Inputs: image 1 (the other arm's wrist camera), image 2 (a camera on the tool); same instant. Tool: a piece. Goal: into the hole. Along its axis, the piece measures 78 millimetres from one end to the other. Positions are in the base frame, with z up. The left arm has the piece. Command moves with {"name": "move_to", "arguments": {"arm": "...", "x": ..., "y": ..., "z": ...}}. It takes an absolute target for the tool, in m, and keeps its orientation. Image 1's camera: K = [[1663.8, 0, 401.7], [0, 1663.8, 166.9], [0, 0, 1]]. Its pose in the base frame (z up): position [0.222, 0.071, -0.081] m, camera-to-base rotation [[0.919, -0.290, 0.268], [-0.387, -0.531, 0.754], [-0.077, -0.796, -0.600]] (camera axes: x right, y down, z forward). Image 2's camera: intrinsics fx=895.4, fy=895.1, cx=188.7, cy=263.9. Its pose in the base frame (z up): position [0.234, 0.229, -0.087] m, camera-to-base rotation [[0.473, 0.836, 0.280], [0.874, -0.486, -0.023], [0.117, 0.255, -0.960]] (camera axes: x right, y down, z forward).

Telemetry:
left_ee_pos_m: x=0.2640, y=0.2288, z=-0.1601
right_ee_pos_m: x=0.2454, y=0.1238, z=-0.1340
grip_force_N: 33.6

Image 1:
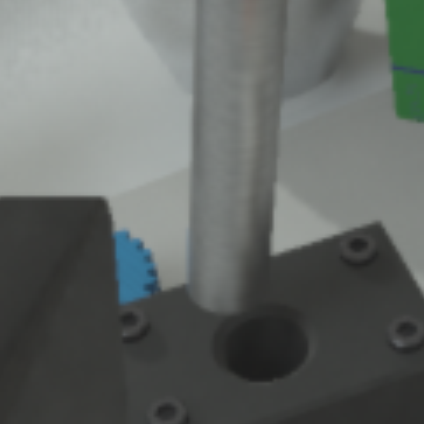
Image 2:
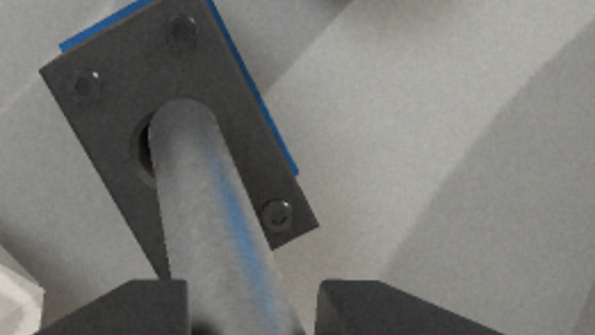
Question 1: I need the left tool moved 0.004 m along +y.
{"name": "move_to", "arguments": {"arm": "left", "x": 0.2640, "y": 0.2328, "z": -0.1601}}
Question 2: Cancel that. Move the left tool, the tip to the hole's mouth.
{"name": "move_to", "arguments": {"arm": "left", "x": 0.2670, "y": 0.2264, "z": -0.1695}}
